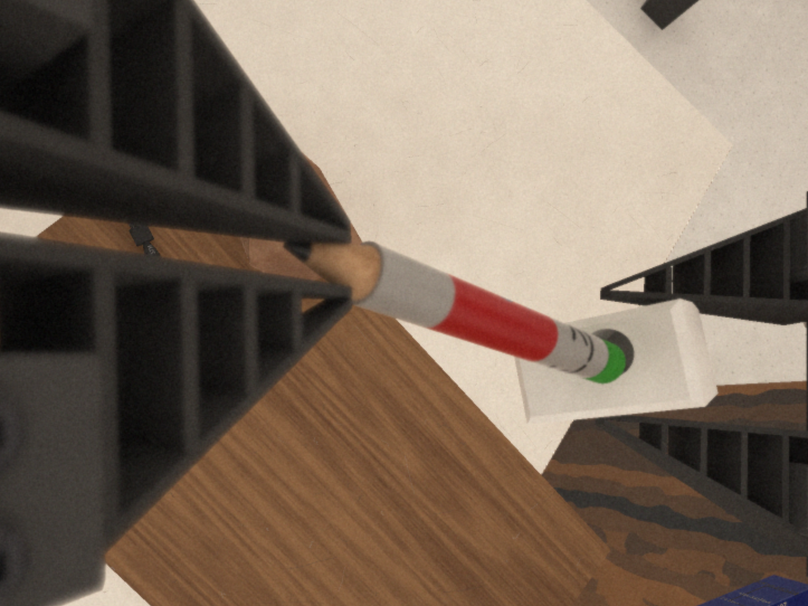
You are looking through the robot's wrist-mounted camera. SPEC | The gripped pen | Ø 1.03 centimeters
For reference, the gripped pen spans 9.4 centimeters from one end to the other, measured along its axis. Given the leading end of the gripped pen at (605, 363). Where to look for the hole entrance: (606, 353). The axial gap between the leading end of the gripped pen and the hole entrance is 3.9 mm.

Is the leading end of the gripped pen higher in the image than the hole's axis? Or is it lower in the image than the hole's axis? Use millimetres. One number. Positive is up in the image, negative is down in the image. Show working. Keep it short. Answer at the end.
Leading end at (605, 363), hole at (606, 353)
Gap along the axis ≈ 3.9 mm
Pushed straight in, it lands at (609, 362)
Its miss has a component of 9.2 px down in the image
Scale that way ≈ 3.98 px/mm
Offset = 9.2 / 3.98 = 2.3 mm
=> -2.3
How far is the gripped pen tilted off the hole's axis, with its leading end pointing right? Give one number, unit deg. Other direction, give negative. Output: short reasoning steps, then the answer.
Leading end at (605, 363)
50 mm back along its center line: (479, 316)
If it were straight, that would be at (533, 378)
The difference has a component of 60.7 px left
At about 5.33 px/mm, that's 60.7 / 5.33 = 11.4 mm
Its back end leans asin(11.4 / 50) = 13° that way, so its leading end points right
=> 13
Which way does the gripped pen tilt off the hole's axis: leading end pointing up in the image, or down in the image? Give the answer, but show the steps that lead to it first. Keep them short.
Leading end at (605, 363)
50 mm back along its center line: (479, 316)
If it were straight, that would be at (533, 378)
The difference has a component of 59.9 px up in the image
At about 5.51 px/mm, that's 59.9 / 5.51 = 10.9 mm
Its back end leans asin(10.9 / 50) = 13° that way, so its leading end points down in the image
=> down
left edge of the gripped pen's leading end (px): (589, 363)
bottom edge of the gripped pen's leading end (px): (603, 380)
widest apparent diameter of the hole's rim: 54 px
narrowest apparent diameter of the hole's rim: 49 px
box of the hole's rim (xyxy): [580, 328, 634, 378]
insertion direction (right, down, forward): [0.63, -0.02, 0.78]
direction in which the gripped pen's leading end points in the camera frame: [0.77, 0.20, 0.60]
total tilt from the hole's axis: 18°
